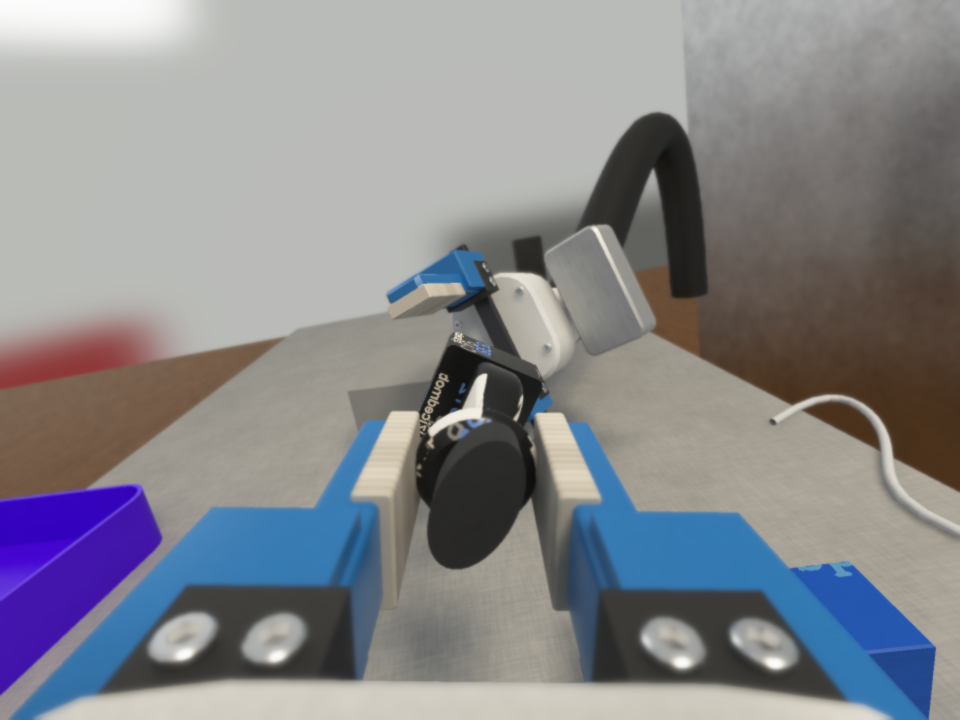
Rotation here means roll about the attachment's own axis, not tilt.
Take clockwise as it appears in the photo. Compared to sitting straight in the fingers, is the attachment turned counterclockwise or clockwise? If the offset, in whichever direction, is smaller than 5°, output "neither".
Clockwise
